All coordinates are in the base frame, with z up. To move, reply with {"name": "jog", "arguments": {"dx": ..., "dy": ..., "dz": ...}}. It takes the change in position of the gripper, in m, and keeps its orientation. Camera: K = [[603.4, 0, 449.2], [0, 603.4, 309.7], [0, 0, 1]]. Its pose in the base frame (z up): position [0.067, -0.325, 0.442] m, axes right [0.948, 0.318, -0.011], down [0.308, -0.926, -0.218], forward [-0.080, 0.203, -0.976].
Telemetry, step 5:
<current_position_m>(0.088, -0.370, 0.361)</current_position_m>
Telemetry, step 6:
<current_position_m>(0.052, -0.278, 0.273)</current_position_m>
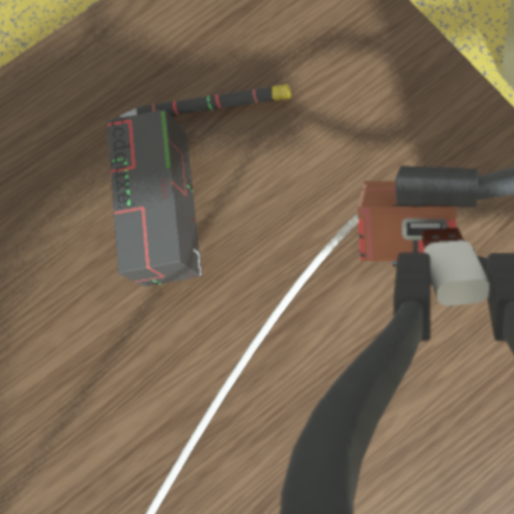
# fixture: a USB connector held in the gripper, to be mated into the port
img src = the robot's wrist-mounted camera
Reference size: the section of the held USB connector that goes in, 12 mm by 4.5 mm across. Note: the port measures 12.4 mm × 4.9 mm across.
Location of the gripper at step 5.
(0.088, -0.370, 0.361)
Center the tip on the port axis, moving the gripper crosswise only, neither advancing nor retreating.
{"name": "jog", "arguments": {"dx": -0.005, "dy": -0.001, "dz": 0.000}}
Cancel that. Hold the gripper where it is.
{"name": "jog", "arguments": {"dx": 0.000, "dy": 0.000, "dz": 0.000}}
